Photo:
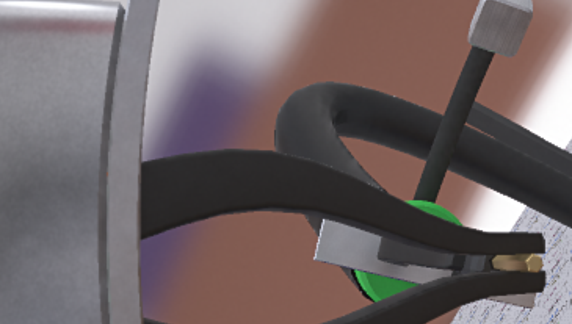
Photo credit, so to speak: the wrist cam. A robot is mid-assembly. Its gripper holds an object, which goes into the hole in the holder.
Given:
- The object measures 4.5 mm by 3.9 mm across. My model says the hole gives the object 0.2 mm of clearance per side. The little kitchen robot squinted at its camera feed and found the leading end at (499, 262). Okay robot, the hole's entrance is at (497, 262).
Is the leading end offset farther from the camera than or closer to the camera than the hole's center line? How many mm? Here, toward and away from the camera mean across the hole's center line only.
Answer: 0.0 mm
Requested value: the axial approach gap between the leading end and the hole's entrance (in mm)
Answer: 1.9
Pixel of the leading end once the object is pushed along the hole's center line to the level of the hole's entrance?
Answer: (497, 262)
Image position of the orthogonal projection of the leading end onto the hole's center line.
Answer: (499, 262)
